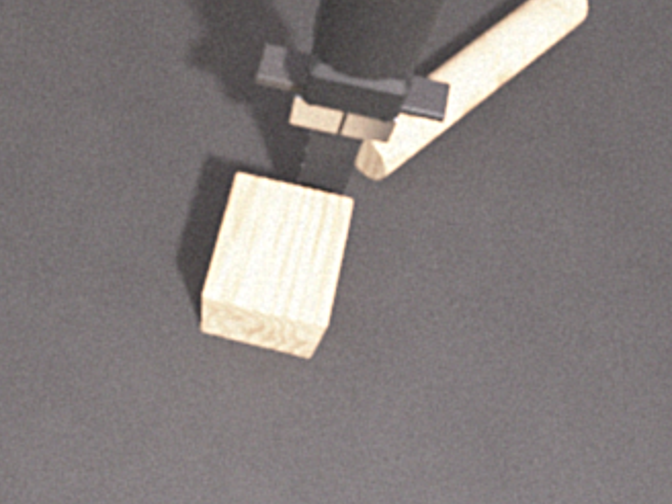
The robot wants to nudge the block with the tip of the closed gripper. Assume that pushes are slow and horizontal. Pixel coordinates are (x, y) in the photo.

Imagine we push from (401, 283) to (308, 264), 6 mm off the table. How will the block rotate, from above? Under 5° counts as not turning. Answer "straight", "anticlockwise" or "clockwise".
anticlockwise
